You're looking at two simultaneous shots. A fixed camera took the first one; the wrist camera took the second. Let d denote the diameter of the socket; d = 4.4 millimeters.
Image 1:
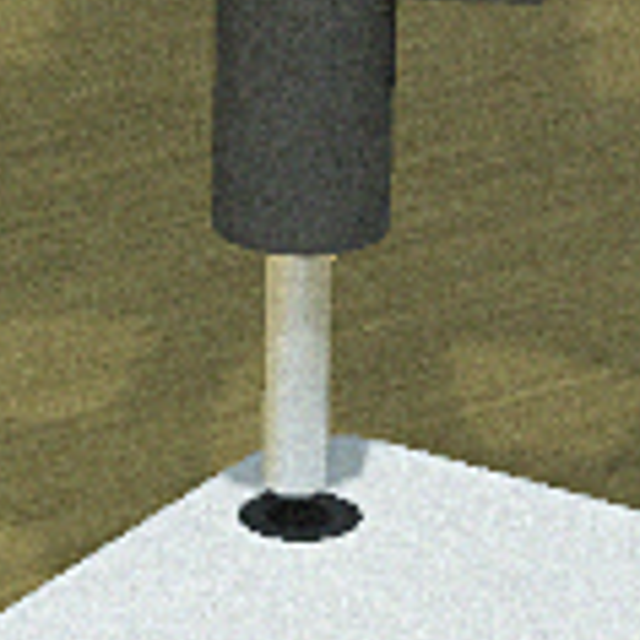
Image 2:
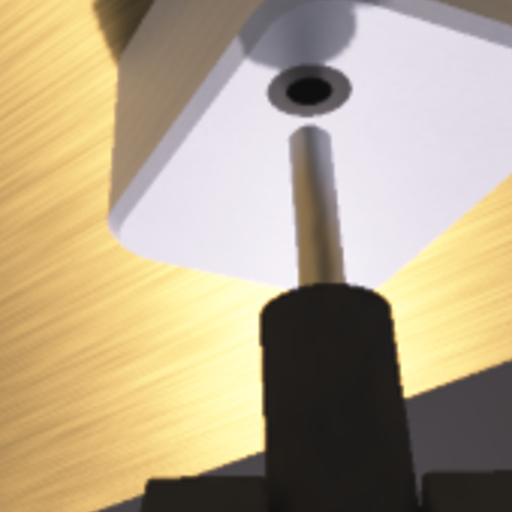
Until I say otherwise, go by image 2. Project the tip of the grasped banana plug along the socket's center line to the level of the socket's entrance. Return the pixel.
[306, 108]
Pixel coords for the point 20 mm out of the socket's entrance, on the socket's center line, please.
[327, 288]
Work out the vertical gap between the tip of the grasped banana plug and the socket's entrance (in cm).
0.30 cm
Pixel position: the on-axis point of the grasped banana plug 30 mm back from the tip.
[339, 468]
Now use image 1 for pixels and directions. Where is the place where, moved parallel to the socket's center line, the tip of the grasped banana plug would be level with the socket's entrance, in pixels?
[293, 533]
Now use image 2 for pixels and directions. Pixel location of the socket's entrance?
[309, 91]
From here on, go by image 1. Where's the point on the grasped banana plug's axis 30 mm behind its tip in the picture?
[304, 36]
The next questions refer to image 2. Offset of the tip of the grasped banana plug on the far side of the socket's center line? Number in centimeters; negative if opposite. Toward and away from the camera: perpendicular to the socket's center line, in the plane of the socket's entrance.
0.26
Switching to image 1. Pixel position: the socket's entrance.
[299, 515]
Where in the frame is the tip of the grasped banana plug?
[294, 490]
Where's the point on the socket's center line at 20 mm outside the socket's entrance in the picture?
[306, 222]
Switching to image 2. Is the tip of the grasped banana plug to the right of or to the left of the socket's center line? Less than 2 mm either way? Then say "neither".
neither
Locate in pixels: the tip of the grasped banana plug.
[309, 133]
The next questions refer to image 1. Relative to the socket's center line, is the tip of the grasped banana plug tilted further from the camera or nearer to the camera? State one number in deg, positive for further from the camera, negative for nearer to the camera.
0
